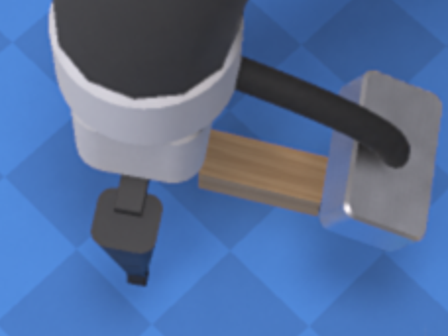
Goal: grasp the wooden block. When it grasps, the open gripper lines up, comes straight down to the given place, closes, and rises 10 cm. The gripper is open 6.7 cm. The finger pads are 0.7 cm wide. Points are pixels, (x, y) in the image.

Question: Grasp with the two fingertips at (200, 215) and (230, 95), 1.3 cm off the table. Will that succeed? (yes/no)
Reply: yes
